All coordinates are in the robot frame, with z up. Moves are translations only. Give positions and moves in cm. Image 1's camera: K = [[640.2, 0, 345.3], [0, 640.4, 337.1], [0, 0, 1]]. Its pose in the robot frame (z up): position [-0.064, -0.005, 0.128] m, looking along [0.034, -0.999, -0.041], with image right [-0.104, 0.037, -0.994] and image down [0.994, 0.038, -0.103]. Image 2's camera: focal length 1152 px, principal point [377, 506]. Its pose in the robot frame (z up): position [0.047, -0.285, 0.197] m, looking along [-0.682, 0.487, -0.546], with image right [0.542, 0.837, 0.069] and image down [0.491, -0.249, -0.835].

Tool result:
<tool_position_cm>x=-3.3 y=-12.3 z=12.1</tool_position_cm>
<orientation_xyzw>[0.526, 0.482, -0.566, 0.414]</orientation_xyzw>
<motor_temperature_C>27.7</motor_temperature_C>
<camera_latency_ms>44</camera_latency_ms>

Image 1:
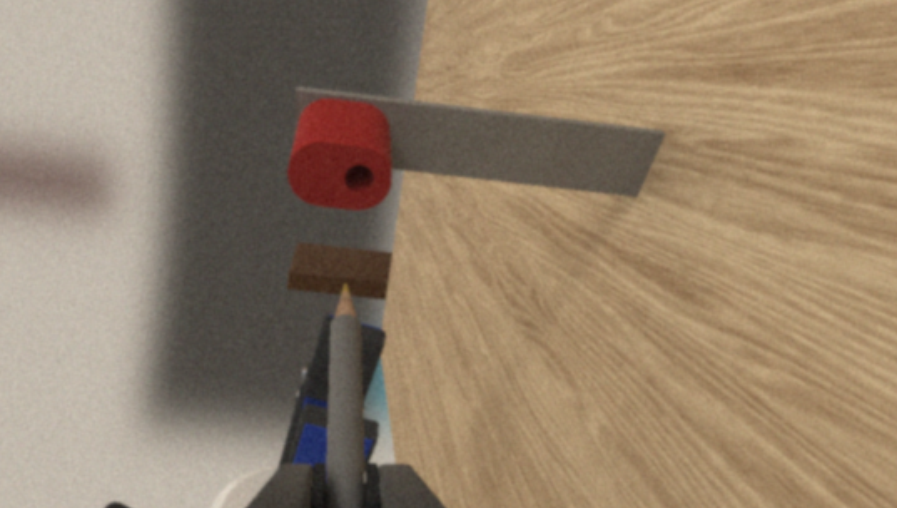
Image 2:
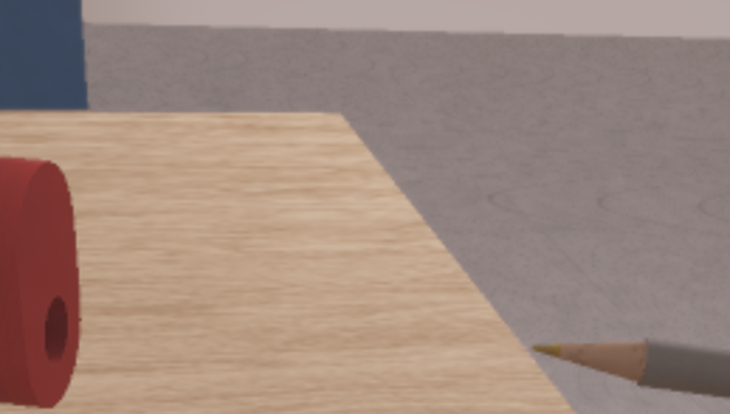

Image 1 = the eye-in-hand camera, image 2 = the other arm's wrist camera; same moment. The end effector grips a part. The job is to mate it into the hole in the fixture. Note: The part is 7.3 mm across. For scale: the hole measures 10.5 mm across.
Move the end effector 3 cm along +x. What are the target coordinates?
x=-0.3 y=-12.3 z=12.1
